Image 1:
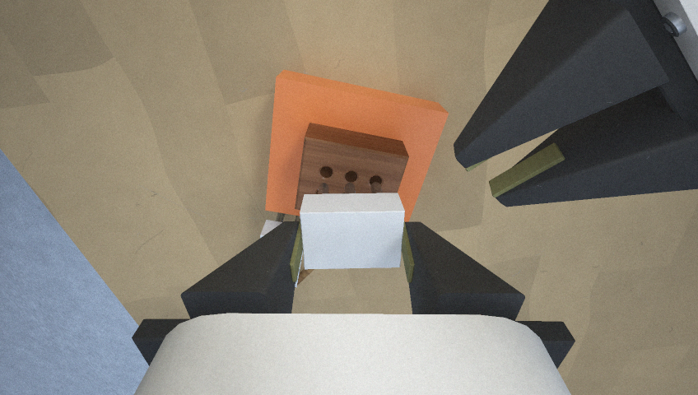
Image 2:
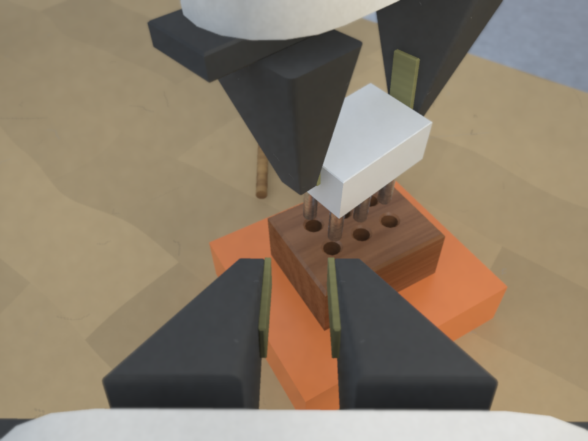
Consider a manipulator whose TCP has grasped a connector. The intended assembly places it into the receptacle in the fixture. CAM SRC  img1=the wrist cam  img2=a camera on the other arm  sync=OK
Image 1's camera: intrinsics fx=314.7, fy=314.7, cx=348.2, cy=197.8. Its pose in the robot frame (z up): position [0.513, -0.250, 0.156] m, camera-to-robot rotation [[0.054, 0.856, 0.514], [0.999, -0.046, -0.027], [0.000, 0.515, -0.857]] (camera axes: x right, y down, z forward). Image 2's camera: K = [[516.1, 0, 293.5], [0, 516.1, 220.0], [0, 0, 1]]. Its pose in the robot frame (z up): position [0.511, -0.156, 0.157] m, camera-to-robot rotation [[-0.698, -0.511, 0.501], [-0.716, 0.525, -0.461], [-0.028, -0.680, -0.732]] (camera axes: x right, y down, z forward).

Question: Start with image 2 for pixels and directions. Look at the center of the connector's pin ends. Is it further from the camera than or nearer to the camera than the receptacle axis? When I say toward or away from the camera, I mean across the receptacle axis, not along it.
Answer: further
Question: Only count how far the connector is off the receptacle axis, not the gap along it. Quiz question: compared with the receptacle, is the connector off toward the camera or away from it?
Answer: Away from it
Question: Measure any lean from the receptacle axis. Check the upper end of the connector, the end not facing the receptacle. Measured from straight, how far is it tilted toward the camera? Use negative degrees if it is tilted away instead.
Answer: 4°
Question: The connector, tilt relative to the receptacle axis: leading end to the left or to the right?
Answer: left
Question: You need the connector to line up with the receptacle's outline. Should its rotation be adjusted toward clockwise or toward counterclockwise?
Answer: It should be adjusted toward clockwise.
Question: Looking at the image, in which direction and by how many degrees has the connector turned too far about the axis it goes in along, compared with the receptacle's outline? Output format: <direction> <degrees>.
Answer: counterclockwise 12
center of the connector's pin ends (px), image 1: [349, 198]
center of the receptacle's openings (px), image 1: [348, 188]
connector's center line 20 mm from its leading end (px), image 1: [351, 220]
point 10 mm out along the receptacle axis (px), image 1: [348, 198]
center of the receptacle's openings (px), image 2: [351, 222]
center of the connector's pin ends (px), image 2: [347, 206]
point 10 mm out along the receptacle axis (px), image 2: [353, 202]
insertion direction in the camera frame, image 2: [0.03, 0.68, 0.73]
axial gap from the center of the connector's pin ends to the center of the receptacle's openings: 6.6 mm
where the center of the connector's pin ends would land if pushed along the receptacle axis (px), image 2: [346, 220]
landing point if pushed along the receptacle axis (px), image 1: [349, 191]
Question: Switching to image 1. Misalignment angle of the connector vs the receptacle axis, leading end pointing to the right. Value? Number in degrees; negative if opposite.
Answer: -1
